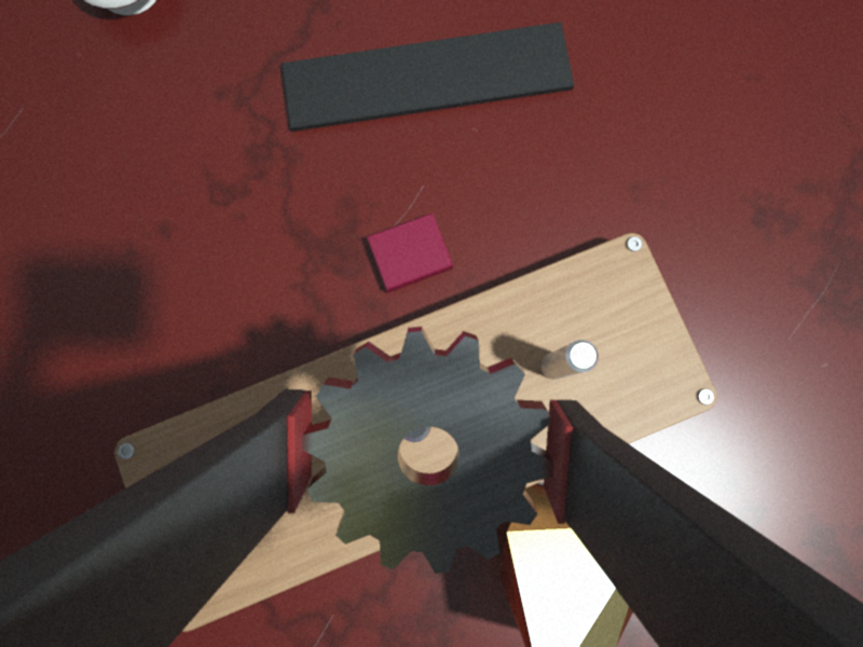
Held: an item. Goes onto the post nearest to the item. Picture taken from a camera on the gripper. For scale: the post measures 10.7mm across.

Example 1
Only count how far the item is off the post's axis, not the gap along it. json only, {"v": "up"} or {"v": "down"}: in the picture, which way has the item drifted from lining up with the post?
{"v": "down"}
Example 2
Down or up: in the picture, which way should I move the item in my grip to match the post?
up
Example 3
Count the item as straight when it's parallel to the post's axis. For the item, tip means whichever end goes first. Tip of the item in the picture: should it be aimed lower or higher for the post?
lower
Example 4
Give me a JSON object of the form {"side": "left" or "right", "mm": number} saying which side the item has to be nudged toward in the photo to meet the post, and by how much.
{"side": "left", "mm": 4.7}
